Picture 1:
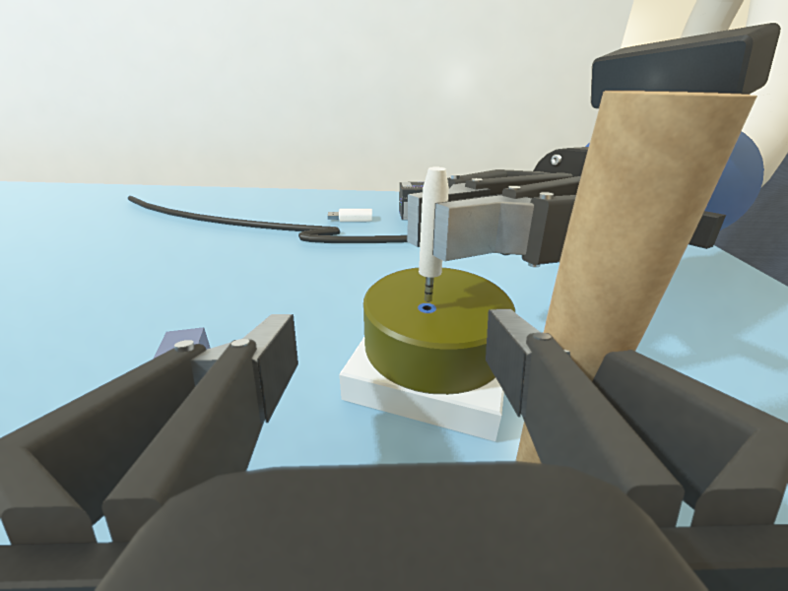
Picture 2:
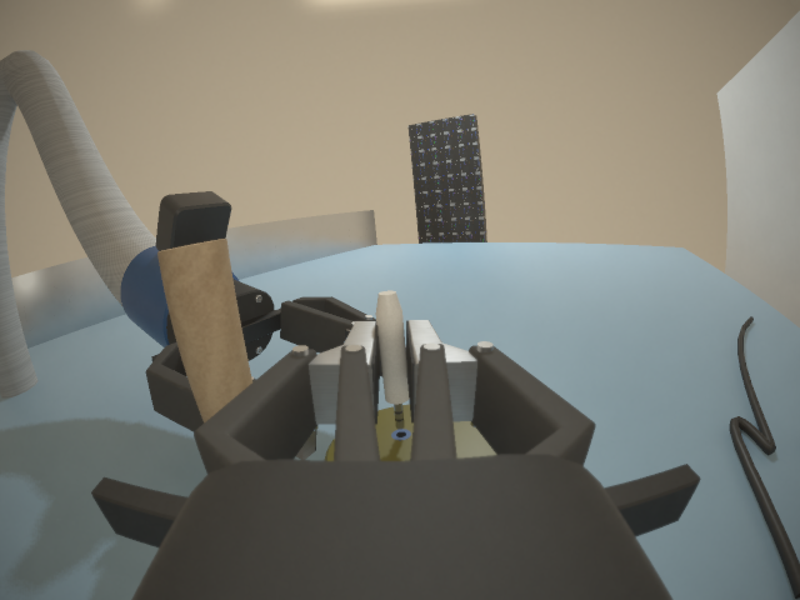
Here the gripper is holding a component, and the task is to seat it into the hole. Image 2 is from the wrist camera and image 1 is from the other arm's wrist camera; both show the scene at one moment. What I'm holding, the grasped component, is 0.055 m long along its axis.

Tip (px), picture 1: (428, 300)
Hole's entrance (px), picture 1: (427, 308)
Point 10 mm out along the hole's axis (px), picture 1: (428, 288)
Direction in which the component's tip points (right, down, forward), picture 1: [-0.01, 0.86, 0.51]
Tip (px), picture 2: (400, 427)
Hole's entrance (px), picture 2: (401, 434)
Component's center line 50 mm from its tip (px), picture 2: (388, 307)
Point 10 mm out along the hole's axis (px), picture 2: (399, 414)
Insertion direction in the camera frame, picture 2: [0.09, 0.96, 0.26]
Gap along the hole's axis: 3.6 mm
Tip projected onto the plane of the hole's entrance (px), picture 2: (401, 435)
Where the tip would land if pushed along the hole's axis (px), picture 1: (427, 307)
